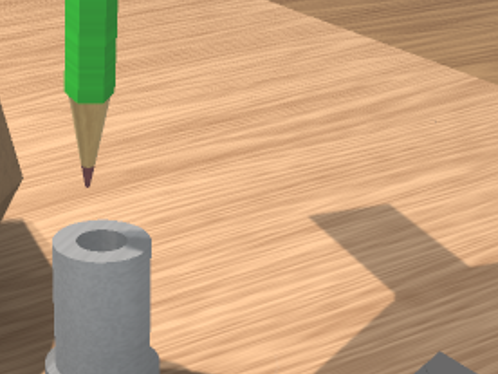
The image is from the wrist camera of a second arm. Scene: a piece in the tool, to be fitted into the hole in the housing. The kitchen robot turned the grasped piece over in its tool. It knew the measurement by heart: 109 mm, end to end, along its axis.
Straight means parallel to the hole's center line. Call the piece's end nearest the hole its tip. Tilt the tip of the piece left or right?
Right
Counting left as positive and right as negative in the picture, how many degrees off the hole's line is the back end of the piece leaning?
-2°
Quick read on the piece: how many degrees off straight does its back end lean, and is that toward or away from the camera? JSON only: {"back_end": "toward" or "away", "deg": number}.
{"back_end": "toward", "deg": 11}
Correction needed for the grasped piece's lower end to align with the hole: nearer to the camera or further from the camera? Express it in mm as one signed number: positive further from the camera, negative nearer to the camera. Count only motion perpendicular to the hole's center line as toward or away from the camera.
-2
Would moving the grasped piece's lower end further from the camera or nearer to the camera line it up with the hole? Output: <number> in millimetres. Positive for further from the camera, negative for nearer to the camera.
-2
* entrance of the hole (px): [101, 240]
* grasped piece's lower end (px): [87, 186]
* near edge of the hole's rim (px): [102, 251]
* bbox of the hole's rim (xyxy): [76, 229, 127, 251]
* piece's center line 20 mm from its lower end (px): [89, 90]
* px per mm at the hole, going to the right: 5.4
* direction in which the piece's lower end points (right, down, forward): [-0.04, 0.77, 0.64]
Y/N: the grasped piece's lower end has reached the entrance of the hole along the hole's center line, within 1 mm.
no
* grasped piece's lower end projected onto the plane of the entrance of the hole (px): [88, 235]
